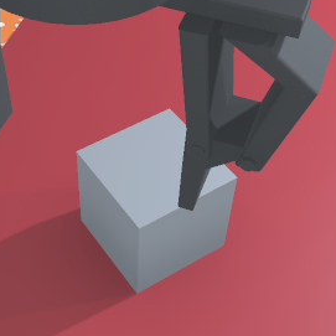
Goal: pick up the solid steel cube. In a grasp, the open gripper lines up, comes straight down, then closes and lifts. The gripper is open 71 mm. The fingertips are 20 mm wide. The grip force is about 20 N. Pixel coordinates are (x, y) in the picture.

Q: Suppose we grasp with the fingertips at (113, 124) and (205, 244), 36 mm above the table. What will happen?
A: It's held firmly, and lifts cleanly.
